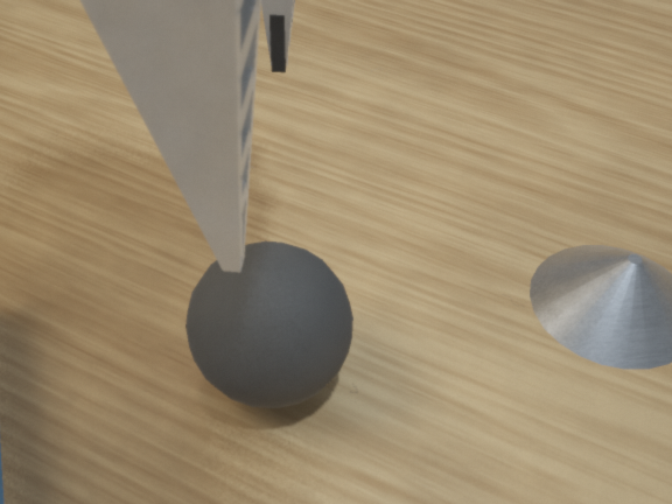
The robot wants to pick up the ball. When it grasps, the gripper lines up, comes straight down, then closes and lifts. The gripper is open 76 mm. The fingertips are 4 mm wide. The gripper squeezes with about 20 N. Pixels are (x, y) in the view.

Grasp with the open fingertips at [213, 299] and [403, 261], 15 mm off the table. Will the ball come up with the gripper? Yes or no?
No
